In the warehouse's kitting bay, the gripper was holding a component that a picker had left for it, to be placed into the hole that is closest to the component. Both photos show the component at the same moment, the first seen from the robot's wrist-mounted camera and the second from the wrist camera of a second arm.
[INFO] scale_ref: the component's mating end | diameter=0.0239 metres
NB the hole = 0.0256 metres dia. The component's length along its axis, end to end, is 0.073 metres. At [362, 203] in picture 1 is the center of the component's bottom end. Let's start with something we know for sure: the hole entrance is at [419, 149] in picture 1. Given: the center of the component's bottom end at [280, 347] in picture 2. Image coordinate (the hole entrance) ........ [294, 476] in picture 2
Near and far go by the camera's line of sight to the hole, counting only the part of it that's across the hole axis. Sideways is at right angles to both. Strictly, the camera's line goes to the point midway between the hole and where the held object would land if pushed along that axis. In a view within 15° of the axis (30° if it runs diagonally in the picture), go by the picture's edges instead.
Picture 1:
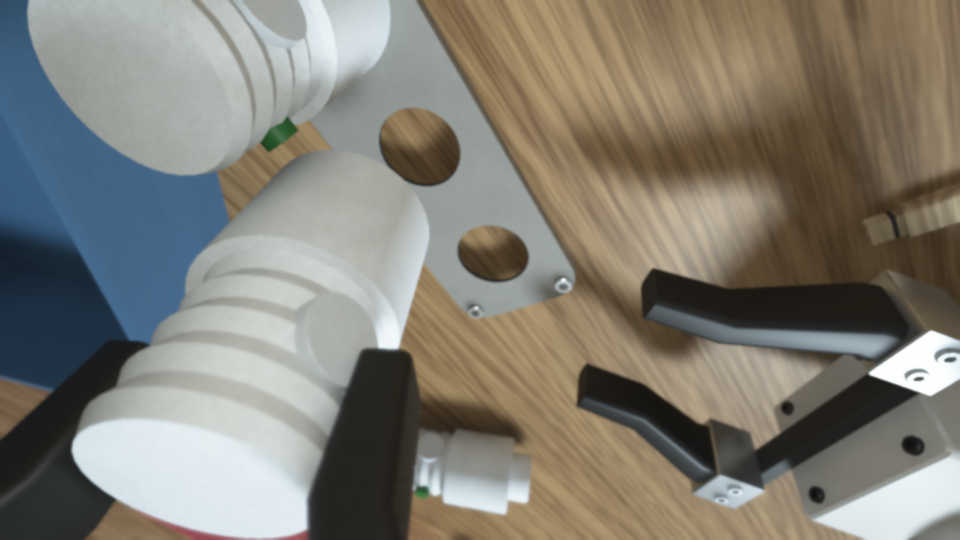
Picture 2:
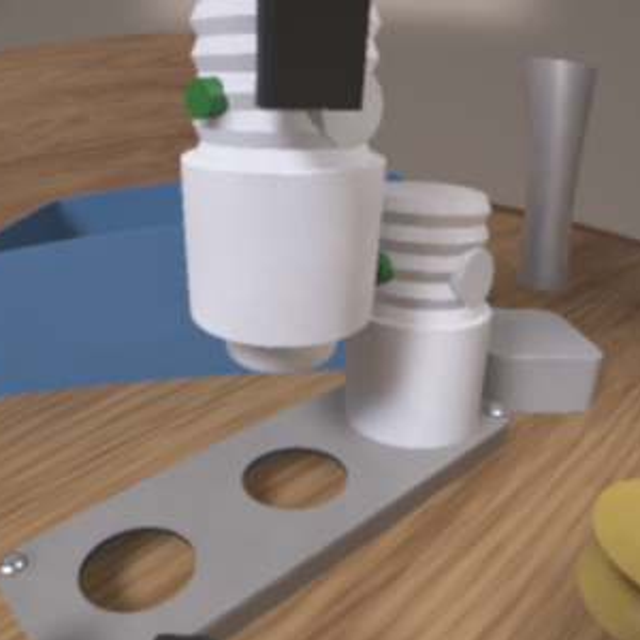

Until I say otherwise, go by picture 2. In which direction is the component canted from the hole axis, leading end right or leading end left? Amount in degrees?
3° left
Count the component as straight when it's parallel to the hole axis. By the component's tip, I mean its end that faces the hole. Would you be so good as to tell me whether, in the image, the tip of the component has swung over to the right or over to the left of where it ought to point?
It has swung 3° over to the left.
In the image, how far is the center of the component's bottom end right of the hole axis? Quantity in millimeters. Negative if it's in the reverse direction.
-1.7
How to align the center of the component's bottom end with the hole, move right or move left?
right
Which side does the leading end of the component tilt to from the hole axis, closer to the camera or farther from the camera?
farther
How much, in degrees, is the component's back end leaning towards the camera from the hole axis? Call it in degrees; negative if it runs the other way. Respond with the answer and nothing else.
5
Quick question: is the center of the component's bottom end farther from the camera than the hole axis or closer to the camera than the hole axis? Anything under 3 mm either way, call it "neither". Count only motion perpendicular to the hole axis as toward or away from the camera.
farther
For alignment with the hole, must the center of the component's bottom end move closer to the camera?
yes
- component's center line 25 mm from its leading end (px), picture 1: [328, 262]
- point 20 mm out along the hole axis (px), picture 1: [398, 182]
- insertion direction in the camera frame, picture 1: [0.18, -0.64, 0.75]
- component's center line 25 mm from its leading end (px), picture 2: [282, 240]
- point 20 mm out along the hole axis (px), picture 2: [291, 402]
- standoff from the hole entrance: 30.8 mm
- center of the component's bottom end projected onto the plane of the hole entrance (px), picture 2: [287, 462]
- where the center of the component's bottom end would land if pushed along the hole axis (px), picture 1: [399, 150]
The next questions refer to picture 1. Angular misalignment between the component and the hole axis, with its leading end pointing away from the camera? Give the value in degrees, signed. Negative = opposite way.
5
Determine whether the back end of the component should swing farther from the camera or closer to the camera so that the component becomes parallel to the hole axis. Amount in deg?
5° farther
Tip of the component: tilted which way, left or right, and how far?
3° to the left
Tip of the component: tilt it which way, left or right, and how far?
3° to the right
